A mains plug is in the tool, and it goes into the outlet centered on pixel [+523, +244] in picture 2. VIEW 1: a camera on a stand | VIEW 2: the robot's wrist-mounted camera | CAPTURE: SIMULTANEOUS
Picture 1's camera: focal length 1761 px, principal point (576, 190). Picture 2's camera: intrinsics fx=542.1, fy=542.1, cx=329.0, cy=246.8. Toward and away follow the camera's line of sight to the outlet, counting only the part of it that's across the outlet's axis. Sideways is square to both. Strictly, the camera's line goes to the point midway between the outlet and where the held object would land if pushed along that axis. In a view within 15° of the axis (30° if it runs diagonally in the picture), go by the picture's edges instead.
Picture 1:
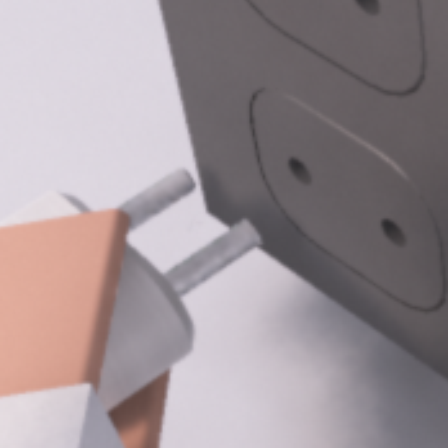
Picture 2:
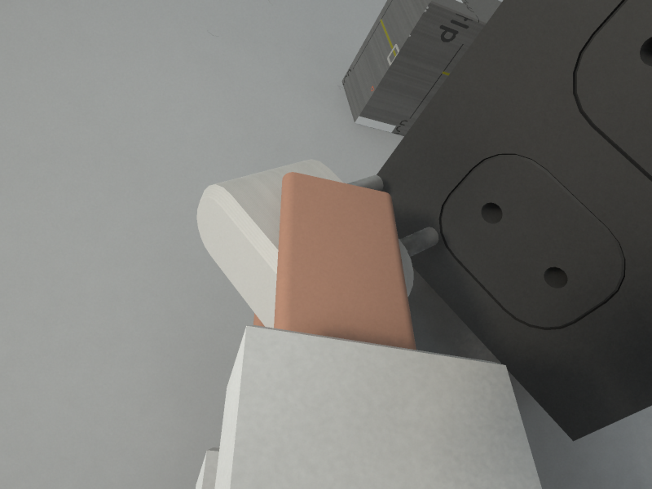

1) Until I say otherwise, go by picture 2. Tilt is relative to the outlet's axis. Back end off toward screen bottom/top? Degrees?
Toward screen top, 6.7°
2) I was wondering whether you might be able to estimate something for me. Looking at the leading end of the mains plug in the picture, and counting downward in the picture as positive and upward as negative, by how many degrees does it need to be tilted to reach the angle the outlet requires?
-6.7°
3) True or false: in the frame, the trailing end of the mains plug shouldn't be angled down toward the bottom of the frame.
False
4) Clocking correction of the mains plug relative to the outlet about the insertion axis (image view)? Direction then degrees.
CW 9.2 deg
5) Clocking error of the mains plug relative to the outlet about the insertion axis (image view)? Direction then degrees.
CCW 9.2 deg
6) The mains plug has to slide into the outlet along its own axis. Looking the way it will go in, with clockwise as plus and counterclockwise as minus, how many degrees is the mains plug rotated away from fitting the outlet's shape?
-9.2°
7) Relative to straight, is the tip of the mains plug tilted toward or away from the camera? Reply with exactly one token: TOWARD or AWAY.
TOWARD
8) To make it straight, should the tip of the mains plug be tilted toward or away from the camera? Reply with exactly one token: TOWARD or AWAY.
AWAY
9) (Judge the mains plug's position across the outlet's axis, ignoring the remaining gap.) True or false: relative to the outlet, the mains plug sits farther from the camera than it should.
True
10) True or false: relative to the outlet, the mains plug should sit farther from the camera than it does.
False
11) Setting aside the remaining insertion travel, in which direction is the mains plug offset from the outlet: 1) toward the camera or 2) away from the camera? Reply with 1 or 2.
2
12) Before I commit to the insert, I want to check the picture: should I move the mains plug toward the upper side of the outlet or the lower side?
Move it toward the lower side in the picture.
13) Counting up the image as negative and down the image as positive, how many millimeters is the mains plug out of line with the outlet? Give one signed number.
-21.9 mm
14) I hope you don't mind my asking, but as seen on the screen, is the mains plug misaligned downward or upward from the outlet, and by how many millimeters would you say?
Upward, 21.9 mm
